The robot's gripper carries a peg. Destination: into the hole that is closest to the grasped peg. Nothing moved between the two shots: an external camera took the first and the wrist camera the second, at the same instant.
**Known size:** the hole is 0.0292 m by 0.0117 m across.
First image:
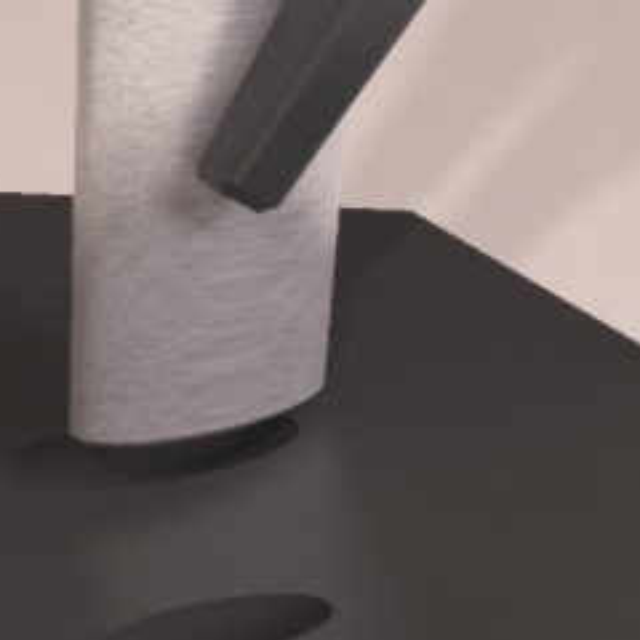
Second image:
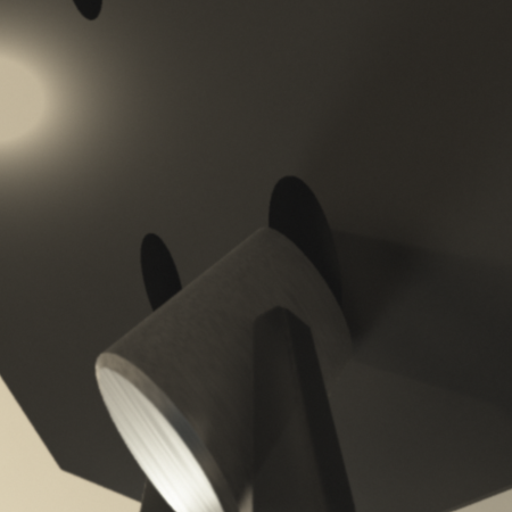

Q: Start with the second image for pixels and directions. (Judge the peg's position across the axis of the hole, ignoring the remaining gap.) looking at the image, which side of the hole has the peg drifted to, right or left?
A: right
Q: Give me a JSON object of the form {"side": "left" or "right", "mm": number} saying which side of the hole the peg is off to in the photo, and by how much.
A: {"side": "right", "mm": 1}
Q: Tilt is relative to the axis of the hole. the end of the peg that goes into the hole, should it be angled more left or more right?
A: right
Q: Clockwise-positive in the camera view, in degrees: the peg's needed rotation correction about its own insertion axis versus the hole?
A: 19°
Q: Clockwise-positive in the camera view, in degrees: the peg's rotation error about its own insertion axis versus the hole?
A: -19°
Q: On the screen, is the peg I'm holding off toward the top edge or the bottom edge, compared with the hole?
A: bottom
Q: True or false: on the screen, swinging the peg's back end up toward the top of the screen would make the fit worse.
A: False
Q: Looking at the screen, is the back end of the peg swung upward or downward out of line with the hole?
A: downward
